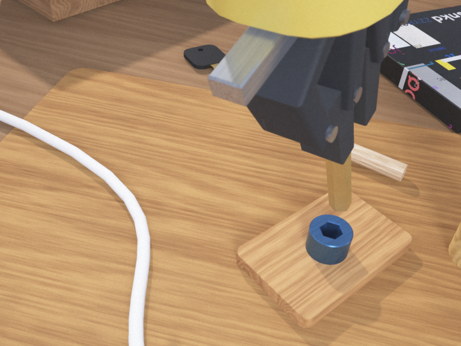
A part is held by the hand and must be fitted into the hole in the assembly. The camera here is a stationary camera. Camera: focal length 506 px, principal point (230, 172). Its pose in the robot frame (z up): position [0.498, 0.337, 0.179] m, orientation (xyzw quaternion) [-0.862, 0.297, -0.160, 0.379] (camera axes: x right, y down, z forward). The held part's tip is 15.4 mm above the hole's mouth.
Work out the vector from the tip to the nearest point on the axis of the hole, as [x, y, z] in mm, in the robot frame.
[-0.8, 0.3, 0.0]

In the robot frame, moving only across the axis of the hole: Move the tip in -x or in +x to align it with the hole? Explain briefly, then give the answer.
Move right ≈ -0.7 mm, along [0.52, -0.86, 0.00]
Move away from the camera ≈ -0.6 mm, along [0.86, 0.52, 0.00]
x: -0.7 × 0.52 + -0.6 × 0.86 = -0.9 mm
Answer: -x

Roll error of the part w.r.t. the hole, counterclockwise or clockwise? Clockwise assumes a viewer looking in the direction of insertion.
Counterclockwise

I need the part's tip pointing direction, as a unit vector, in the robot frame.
[0.32, 0.01, -0.95]

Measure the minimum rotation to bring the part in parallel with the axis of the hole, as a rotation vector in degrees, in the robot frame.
[-1, 19, 0]

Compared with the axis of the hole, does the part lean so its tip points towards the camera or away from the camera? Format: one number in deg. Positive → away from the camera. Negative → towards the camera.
+17

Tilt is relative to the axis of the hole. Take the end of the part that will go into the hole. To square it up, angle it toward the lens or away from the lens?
Toward the lens

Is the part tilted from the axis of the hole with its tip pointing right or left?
Right

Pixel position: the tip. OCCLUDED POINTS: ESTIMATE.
(340, 204)

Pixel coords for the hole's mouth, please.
(331, 229)

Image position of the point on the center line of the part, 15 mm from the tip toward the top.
(339, 183)

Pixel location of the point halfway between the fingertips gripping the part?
(339, 129)

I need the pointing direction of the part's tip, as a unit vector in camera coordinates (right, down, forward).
[0.20, 0.58, 0.79]

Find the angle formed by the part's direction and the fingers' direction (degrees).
0

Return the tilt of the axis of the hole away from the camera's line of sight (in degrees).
44

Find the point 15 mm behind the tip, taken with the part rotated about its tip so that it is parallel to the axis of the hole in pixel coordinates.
(347, 176)

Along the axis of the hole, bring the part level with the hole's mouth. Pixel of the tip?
(333, 229)
